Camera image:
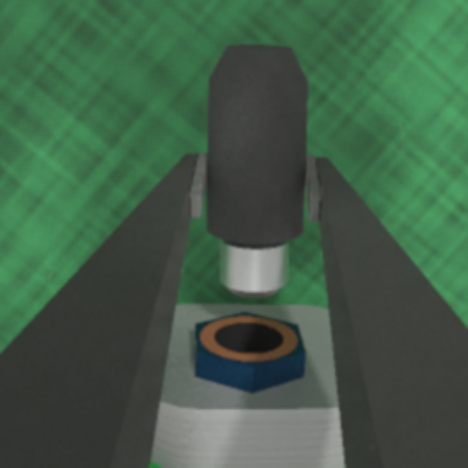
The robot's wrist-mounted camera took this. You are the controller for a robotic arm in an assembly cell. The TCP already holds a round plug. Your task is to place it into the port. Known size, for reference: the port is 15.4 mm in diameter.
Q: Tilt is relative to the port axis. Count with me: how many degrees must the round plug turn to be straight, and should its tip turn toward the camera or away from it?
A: 2 degrees, away from the camera.
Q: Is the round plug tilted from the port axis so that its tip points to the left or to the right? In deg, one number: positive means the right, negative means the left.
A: +1
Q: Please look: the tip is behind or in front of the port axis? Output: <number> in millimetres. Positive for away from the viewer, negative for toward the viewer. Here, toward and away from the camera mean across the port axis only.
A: +5
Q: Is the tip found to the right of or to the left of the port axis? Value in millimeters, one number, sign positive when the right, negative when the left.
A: 0
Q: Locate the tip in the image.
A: (253, 288)
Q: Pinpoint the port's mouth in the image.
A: (248, 337)
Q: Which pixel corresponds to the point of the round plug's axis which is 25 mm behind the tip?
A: (256, 179)
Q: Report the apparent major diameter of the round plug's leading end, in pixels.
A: 47
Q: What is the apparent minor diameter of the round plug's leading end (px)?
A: 17
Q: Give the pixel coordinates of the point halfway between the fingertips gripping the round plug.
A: (256, 163)
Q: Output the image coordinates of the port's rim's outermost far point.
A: (249, 322)
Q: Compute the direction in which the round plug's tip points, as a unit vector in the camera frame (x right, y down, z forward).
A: [-0.02, 0.99, 0.12]
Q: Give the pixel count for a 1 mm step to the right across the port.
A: 4.6
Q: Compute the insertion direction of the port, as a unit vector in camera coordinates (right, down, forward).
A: [-0.05, 0.99, 0.16]
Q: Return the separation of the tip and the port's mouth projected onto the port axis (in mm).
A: 10
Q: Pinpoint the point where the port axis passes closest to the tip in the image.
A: (250, 297)
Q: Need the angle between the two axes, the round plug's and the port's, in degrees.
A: 2
